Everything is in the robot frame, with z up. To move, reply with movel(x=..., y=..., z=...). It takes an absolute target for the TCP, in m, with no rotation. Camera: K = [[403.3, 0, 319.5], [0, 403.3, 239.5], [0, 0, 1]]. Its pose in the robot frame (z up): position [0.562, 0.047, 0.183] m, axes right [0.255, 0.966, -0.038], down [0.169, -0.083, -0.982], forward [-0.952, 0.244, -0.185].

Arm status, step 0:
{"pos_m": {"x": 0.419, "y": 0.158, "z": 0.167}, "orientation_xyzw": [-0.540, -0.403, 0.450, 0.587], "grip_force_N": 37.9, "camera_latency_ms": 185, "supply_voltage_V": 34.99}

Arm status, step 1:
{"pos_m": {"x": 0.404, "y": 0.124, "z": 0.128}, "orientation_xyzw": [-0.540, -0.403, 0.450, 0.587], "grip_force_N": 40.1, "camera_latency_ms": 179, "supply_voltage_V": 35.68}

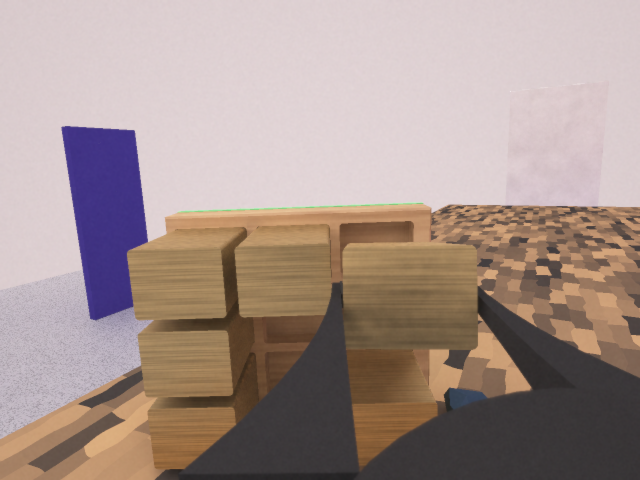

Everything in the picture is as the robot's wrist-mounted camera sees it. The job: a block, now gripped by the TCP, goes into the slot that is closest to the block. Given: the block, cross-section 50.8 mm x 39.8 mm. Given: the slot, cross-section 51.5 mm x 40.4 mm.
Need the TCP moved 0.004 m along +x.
movel(x=0.408, y=0.124, z=0.128)
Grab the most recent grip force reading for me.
40.1 N
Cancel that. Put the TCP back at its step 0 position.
movel(x=0.419, y=0.158, z=0.167)
